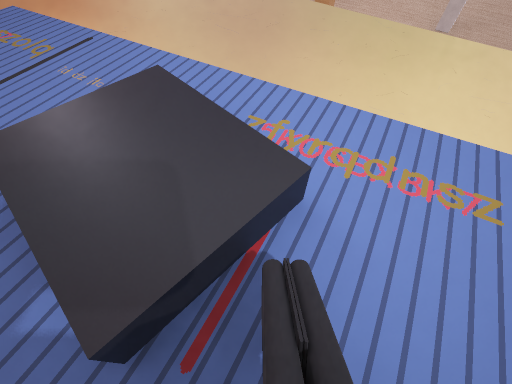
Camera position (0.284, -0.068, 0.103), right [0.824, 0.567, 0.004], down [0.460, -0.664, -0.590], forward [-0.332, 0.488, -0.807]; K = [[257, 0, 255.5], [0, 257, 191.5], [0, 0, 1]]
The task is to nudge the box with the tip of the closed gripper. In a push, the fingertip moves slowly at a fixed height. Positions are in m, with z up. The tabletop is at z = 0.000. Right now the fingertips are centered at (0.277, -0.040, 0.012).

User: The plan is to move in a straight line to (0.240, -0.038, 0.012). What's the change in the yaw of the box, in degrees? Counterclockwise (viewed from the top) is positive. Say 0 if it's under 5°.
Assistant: 0

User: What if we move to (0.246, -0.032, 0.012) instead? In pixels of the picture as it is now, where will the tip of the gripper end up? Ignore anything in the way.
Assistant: (228, 221)
